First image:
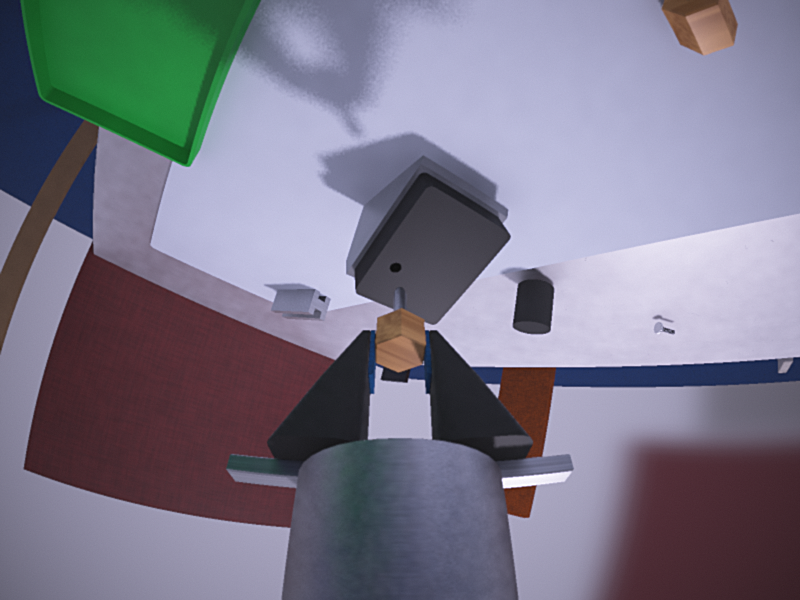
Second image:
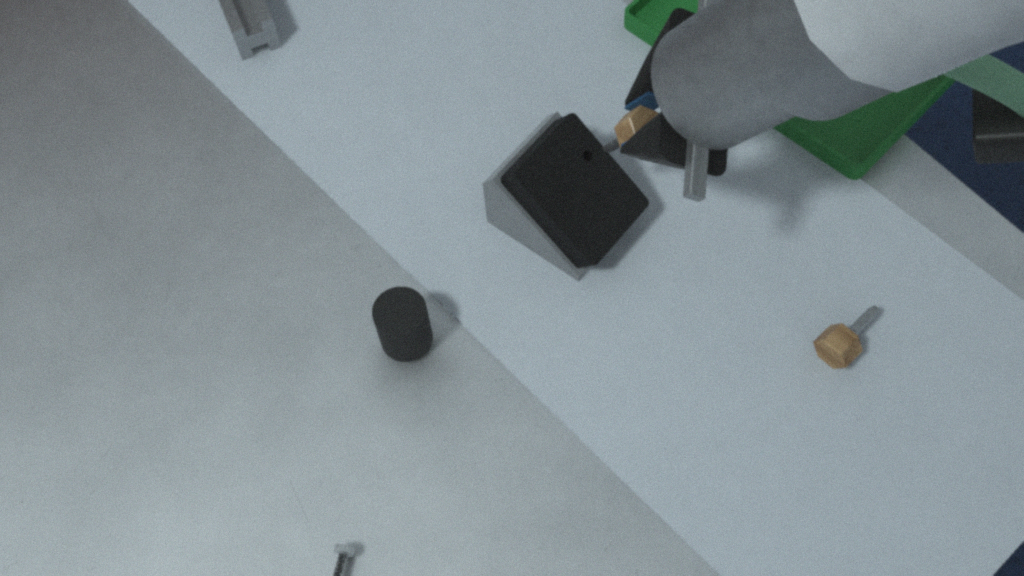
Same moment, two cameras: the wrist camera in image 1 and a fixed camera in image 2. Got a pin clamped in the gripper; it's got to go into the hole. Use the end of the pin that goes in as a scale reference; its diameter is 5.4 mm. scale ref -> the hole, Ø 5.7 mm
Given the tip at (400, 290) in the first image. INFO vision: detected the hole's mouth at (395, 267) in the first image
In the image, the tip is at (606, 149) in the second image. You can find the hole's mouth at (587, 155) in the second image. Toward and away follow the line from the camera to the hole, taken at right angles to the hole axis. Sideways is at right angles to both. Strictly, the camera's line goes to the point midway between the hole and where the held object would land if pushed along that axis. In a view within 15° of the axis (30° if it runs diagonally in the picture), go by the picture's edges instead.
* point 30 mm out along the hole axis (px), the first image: (404, 309)
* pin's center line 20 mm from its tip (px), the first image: (400, 321)
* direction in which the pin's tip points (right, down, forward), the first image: [0.00, -0.63, 0.77]
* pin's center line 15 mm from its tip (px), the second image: (622, 139)
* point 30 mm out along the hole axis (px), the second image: (617, 144)
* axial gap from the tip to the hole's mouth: 17.7 mm
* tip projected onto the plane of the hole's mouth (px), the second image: (588, 155)
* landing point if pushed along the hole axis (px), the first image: (395, 266)
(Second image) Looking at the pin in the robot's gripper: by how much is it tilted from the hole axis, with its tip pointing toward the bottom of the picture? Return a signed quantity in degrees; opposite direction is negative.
6
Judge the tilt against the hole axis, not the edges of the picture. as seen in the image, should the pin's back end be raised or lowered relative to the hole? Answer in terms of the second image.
it should be lowered.
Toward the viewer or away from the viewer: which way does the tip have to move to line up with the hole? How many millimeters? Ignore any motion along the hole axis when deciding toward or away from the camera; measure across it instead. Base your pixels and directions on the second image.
toward, 0.5 mm
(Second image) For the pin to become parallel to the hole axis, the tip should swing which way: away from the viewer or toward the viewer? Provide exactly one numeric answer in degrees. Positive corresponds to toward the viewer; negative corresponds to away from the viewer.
-4
